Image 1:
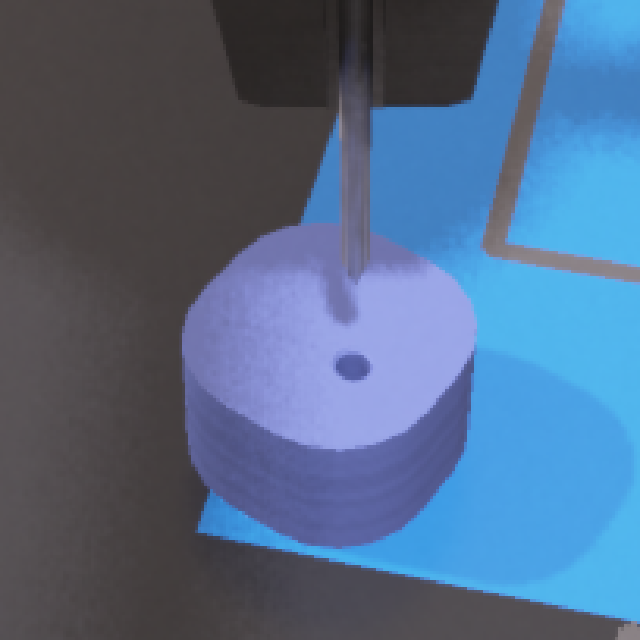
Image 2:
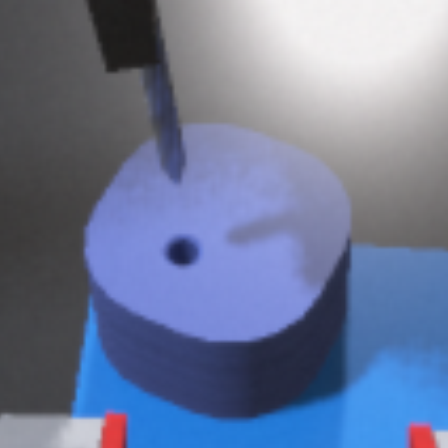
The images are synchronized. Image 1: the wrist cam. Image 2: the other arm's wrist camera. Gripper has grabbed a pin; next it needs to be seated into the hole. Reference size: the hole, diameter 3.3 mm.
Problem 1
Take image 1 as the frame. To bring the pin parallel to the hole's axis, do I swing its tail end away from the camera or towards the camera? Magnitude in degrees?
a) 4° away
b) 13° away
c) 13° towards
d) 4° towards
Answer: a
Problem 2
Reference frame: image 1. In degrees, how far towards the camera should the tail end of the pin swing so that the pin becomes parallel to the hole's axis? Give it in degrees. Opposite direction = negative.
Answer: -4
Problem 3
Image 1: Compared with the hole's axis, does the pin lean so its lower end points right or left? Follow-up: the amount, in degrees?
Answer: 1° right
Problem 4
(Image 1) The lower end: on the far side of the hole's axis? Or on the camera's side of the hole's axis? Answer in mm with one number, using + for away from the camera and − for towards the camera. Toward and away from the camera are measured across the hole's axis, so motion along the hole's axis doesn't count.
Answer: 0.0
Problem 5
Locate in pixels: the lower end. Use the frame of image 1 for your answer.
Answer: (355, 284)
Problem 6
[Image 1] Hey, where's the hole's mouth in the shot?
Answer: (353, 363)
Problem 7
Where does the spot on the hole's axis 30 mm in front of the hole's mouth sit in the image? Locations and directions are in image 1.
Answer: (358, 133)
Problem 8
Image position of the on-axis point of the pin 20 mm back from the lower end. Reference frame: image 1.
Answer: (355, 136)
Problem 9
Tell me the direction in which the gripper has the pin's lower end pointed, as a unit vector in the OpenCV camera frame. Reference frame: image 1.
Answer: [0.00, 0.67, 0.74]
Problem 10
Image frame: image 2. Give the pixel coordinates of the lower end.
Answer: (177, 184)
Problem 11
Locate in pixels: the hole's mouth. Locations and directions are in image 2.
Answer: (183, 250)
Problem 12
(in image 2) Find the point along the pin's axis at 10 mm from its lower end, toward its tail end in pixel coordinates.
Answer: (164, 120)
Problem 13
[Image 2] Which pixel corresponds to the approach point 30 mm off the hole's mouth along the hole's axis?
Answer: (167, 58)
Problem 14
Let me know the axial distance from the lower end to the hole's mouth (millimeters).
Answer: 11.2
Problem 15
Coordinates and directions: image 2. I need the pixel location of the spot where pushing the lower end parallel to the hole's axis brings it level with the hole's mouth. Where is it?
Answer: (182, 250)
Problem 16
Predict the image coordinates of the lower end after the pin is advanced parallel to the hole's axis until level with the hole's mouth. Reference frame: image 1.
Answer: (353, 364)
